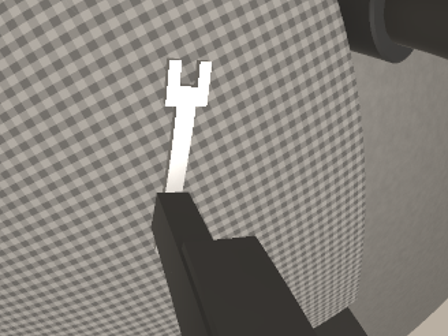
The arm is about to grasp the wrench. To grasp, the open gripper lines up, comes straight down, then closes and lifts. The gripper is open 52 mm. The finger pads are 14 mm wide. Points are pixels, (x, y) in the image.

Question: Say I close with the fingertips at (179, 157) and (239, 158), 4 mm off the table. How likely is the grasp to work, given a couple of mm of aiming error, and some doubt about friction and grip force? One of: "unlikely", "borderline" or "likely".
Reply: unlikely
